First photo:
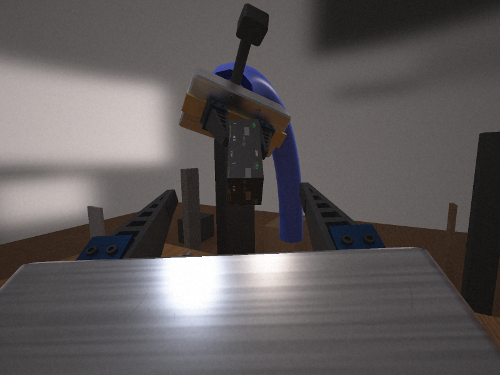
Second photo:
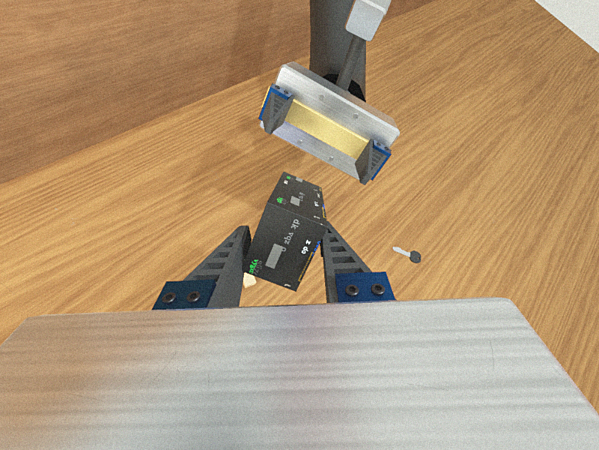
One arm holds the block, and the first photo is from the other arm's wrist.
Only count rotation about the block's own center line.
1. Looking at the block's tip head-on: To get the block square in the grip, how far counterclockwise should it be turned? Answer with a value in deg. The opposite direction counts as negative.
-26
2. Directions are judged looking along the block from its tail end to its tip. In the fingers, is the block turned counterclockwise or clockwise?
Clockwise
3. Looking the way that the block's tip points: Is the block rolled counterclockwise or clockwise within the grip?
Clockwise
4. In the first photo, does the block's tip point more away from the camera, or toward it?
Toward
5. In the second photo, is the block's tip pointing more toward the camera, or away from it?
Away
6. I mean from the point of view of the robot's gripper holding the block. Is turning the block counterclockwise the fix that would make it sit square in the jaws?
Yes
